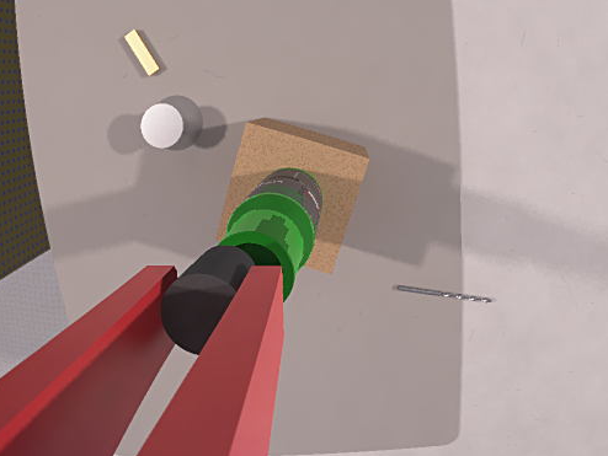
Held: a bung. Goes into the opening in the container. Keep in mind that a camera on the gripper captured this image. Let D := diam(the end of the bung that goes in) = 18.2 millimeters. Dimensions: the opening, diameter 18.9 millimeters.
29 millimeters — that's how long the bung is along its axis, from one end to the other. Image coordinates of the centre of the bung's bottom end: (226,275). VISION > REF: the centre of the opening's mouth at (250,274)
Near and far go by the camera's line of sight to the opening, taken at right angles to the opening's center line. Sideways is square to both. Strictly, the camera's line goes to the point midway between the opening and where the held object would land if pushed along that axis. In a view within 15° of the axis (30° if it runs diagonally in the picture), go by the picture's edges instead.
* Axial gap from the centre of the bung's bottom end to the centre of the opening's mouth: 12.1 mm
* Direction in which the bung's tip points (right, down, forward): [-0.02, -0.34, 0.94]
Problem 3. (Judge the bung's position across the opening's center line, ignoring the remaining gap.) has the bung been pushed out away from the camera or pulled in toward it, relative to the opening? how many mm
pulled in toward the camera, 1.0 mm
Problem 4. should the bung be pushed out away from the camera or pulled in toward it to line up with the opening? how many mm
pushed out away from the camera, 1.0 mm
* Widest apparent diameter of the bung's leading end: 63 px
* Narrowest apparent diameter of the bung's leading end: 59 px
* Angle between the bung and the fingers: 2.4 degrees
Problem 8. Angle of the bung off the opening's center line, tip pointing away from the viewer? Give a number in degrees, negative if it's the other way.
+2.2
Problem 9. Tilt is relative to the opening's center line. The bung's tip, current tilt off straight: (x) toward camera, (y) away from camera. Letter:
y
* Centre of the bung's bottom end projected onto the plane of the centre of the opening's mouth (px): (234,261)
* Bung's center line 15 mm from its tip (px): (215,294)
